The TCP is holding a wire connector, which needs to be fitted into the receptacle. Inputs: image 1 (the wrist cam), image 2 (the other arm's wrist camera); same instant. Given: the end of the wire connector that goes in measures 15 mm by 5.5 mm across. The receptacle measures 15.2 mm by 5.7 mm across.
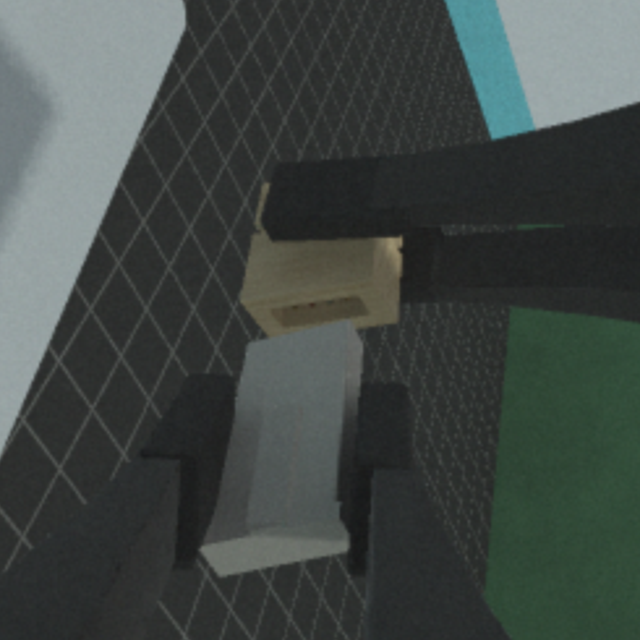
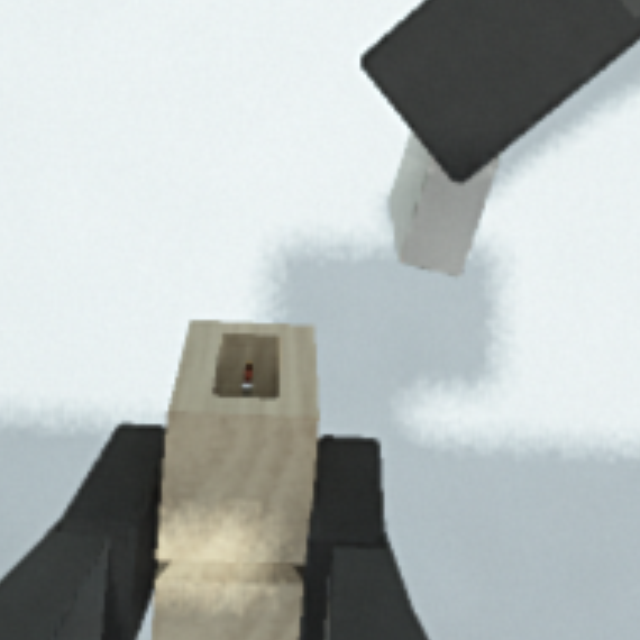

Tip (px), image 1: (305, 343)
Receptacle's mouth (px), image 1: (319, 312)
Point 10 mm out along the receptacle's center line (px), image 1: (312, 370)
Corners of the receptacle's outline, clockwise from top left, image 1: (268, 309), (358, 295), (371, 314), (282, 328)
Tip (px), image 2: (421, 238)
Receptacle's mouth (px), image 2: (248, 363)
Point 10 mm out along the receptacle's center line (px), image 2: (257, 256)
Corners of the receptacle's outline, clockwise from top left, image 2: (221, 332), (281, 335), (279, 399), (211, 396)
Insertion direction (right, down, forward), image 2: [-0.09, 0.99, 0.10]
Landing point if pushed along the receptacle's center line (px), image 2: (407, 393)
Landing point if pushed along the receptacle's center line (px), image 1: (316, 257)
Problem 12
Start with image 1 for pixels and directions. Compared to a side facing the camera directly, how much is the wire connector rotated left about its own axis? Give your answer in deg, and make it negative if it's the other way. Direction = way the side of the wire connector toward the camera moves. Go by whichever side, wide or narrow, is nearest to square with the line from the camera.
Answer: 26
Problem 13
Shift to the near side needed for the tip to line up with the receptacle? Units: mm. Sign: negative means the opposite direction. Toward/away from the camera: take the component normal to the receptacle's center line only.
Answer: -15
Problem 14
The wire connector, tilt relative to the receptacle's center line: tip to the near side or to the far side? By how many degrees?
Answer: Far side, 13 degrees
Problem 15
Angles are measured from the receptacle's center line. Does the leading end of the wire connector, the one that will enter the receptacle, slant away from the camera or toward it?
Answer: away
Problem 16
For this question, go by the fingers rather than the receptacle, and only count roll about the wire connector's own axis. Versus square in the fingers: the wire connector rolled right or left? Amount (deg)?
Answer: Left, 22 degrees
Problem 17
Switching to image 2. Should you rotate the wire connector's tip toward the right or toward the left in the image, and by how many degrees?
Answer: Toward the right, 12°
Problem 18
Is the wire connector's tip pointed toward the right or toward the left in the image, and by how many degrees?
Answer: Toward the left, 12°
